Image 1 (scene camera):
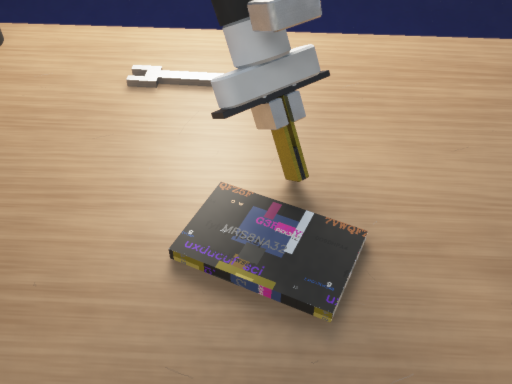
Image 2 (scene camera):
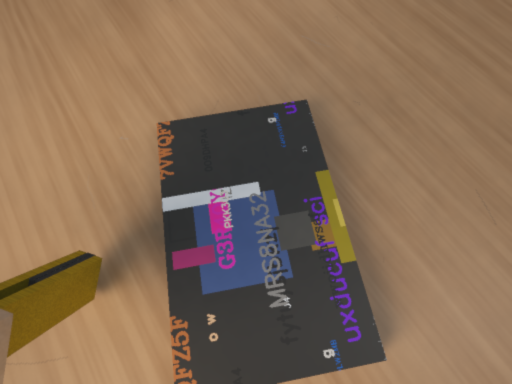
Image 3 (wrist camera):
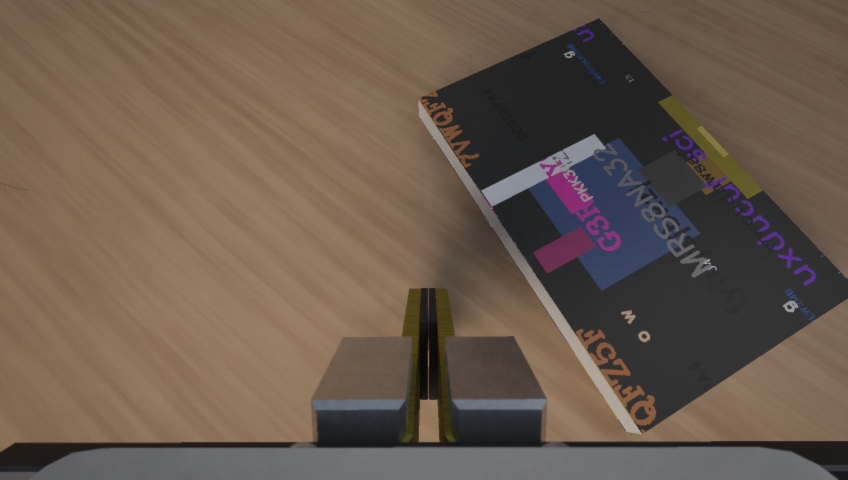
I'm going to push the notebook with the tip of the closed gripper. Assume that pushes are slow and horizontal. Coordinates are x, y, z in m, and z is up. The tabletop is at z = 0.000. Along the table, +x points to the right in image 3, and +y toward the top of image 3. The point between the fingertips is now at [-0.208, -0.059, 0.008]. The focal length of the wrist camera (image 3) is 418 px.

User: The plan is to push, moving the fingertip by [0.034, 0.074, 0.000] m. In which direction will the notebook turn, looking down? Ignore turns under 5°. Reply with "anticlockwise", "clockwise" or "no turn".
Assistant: clockwise

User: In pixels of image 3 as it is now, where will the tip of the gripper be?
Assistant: [510, 139]

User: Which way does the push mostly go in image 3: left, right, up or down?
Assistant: up

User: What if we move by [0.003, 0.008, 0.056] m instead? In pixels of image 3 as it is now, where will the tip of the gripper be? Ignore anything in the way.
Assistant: [442, 237]

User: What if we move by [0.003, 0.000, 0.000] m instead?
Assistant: [436, 319]

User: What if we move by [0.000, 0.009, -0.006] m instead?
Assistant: [428, 297]

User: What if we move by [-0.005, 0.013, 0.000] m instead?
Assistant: [413, 283]
